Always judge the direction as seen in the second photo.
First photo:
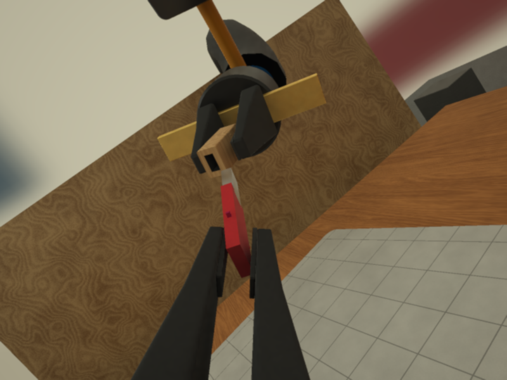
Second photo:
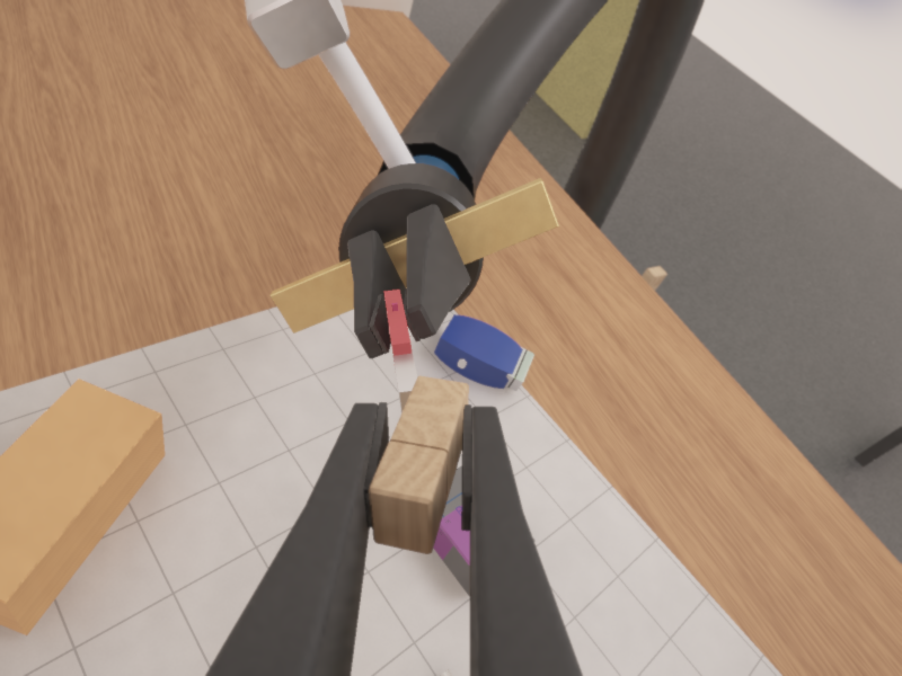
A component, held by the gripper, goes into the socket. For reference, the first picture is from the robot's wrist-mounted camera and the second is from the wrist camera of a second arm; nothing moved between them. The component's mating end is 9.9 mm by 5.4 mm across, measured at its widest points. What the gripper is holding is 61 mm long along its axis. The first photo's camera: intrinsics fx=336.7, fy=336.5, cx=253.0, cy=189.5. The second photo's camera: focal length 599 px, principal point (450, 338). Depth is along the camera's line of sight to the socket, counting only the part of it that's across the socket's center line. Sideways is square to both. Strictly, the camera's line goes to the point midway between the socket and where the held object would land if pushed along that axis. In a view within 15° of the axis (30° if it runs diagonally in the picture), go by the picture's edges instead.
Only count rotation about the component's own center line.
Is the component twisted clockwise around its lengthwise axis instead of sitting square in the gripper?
yes

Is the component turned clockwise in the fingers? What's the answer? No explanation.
yes
